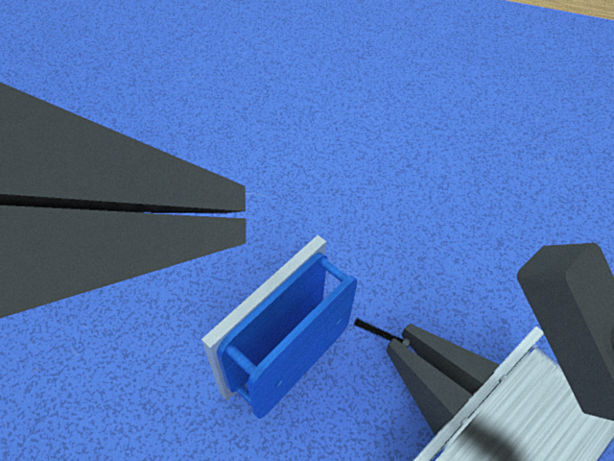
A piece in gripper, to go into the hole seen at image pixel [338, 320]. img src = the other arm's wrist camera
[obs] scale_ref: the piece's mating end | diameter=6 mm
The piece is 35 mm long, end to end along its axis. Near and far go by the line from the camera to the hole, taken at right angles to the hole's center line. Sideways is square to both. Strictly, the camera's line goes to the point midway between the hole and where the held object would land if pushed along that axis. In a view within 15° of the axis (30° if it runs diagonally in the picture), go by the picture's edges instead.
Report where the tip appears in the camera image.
(355, 321)

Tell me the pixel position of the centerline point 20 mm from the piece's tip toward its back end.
(385, 335)

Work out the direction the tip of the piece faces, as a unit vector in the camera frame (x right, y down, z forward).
[-0.90, -0.37, 0.24]

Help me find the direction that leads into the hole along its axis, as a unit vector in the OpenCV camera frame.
[-0.74, -0.55, 0.38]

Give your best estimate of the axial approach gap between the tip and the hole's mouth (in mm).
3.1

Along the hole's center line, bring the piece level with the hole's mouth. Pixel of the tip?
(351, 318)

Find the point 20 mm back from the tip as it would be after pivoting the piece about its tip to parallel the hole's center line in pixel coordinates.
(380, 341)

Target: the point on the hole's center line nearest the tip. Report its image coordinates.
(343, 323)

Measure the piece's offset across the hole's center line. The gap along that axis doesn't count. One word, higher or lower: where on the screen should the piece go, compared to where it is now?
lower

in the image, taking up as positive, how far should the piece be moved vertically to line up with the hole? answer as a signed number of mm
-5.5 mm

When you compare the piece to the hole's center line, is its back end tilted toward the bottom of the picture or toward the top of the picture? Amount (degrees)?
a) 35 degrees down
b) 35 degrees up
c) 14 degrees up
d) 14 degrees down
c

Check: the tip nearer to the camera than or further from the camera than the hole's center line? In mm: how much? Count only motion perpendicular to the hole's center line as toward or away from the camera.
Can't tell exactly from this view: somewhere between 20.0 mm further and 31.0 mm further. A closer look or another angle would help.
